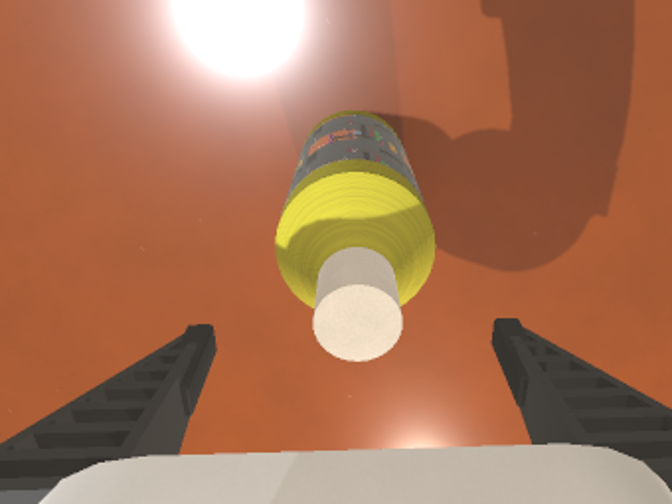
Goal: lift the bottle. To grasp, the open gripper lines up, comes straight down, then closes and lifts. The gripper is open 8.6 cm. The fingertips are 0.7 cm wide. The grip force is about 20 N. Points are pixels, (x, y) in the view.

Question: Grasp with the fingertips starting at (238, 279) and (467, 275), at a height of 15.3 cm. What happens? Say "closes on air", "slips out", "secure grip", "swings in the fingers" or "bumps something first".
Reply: secure grip
